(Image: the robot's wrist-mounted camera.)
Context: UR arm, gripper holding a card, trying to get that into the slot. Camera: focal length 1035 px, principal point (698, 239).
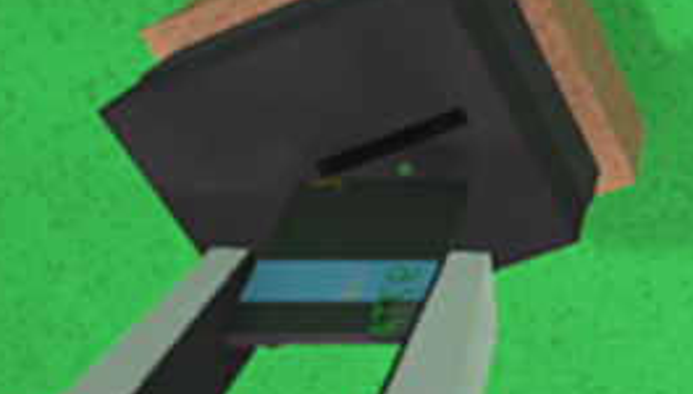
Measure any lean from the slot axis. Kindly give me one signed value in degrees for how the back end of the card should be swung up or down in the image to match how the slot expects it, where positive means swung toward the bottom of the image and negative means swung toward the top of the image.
-10°
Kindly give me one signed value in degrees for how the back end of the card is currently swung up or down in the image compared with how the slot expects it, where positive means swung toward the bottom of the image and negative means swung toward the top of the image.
+10°
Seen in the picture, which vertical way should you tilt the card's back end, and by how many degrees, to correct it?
Up, 10°
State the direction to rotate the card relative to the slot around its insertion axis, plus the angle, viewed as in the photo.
counterclockwise, 22°
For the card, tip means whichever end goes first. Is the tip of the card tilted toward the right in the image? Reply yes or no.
no
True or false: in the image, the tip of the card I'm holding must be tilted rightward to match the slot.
True
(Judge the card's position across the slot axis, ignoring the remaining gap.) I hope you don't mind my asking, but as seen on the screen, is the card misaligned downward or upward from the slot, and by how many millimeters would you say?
Downward, 4 mm
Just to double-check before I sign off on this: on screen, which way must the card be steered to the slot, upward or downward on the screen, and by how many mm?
Upward, 4 mm
